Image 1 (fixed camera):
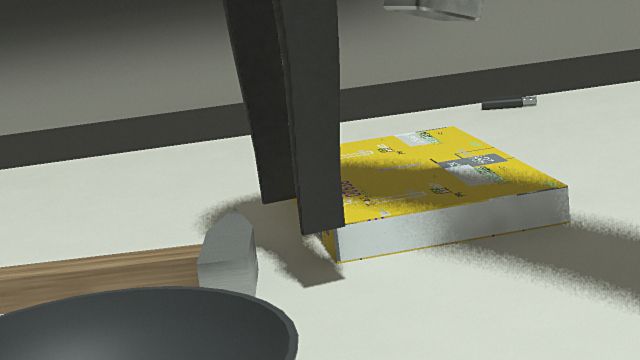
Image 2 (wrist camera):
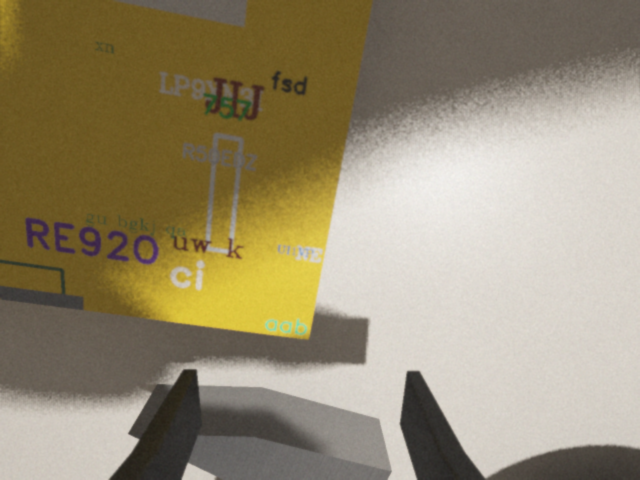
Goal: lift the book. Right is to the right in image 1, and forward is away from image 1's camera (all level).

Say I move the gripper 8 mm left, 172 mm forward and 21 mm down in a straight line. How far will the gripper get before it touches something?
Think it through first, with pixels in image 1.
Path of the gripper's tip: (301, 214) to (298, 175)
Height above the table: 30 mm to 9 mm
After 73 mm, a finger hits the book at (337, 204).
Answer: About 73 mm
